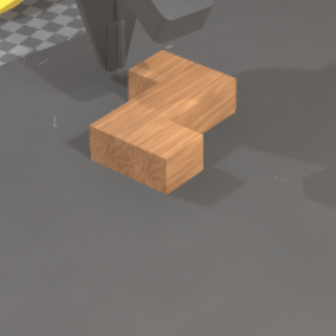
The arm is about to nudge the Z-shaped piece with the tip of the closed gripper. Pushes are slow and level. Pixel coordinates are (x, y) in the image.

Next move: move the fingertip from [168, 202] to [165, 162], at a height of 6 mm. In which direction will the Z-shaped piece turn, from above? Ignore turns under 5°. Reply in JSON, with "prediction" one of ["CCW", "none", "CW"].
{"prediction": "none"}
